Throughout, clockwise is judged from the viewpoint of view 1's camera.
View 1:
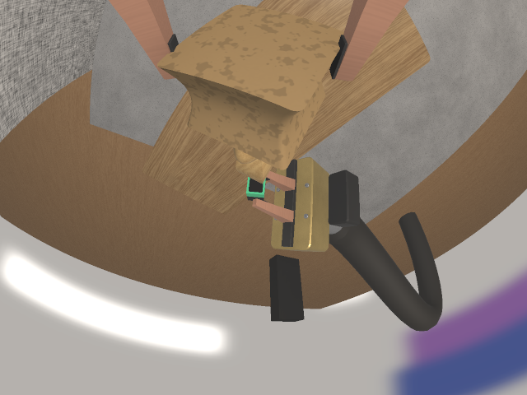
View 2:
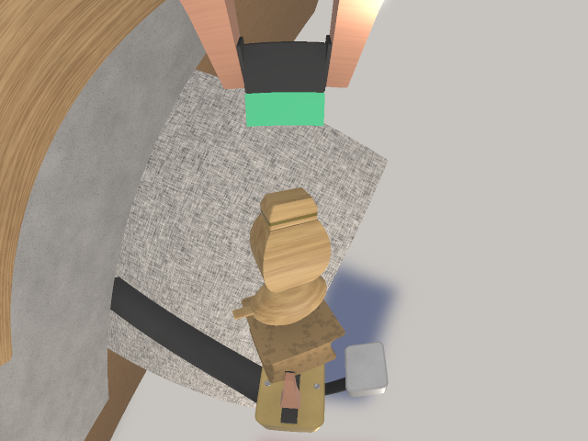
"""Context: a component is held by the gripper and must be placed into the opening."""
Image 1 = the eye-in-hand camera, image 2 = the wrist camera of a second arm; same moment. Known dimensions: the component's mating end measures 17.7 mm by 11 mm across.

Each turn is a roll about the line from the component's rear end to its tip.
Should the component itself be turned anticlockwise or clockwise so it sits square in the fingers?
Anticlockwise
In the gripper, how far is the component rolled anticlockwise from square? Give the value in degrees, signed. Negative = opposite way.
-27.0
